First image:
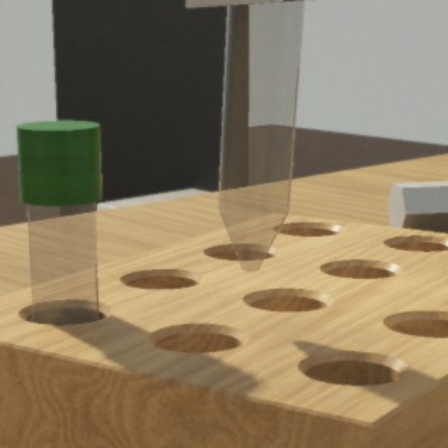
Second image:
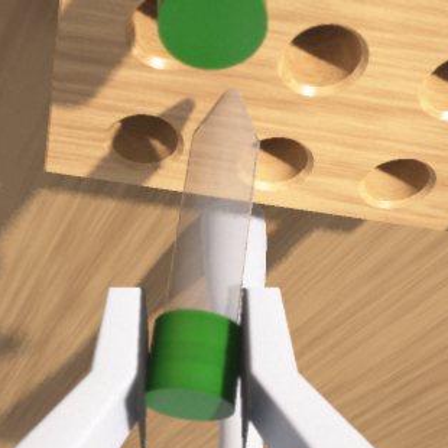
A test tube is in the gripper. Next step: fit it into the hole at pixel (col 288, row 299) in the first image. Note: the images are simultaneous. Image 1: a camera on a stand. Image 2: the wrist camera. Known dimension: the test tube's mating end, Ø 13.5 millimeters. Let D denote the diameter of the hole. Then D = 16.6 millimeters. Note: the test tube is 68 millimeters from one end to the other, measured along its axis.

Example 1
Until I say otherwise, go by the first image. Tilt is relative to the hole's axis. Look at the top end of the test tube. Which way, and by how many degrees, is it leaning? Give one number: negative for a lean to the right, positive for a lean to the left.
-3°
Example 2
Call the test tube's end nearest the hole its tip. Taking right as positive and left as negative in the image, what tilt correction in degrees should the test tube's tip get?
3°
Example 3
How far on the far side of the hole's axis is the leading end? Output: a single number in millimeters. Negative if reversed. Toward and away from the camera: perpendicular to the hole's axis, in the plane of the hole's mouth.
-18.1
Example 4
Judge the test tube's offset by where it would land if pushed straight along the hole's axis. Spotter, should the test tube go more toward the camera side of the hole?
No
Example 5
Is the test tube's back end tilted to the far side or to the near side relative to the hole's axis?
Near side
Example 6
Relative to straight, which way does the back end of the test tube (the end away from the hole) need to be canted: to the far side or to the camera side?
Far side
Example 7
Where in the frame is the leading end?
x=250, y=268
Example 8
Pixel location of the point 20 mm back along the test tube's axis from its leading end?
x=256, y=169
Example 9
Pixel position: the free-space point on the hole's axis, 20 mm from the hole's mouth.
x=289, y=205
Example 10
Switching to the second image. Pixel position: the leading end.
x=232, y=94
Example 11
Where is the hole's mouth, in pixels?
x=323, y=61
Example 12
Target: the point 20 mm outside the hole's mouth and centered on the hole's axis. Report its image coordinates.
x=330, y=131
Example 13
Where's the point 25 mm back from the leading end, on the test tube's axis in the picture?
x=217, y=196
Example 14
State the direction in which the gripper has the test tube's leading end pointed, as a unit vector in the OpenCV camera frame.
[0.13, -0.91, 0.38]
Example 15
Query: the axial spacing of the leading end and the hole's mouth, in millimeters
11.1
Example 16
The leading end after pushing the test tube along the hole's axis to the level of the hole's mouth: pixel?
x=231, y=56
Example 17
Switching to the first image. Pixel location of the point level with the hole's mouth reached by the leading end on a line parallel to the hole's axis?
x=249, y=323
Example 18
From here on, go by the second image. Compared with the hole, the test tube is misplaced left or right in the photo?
Left
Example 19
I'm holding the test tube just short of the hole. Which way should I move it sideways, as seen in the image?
Right.
